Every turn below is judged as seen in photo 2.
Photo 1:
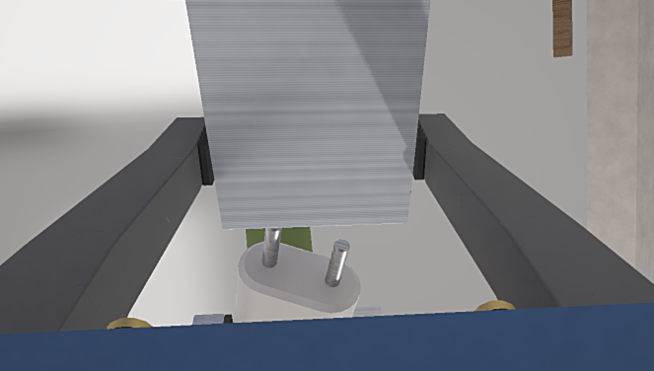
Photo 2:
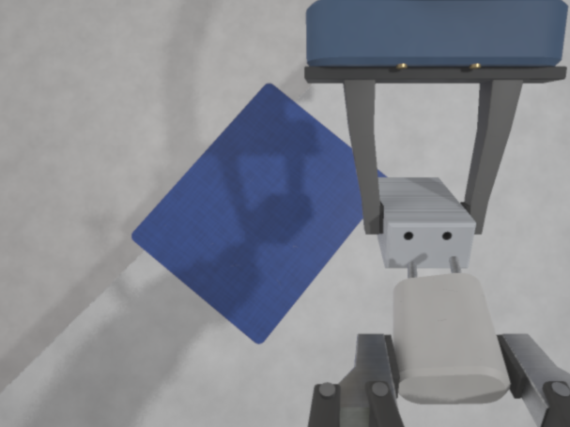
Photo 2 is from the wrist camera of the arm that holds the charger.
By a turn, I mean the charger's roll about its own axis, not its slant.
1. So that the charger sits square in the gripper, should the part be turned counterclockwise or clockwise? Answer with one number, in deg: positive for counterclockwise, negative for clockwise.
-17

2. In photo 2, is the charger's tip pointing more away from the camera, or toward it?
away

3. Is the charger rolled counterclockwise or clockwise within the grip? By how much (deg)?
counterclockwise, 17 degrees
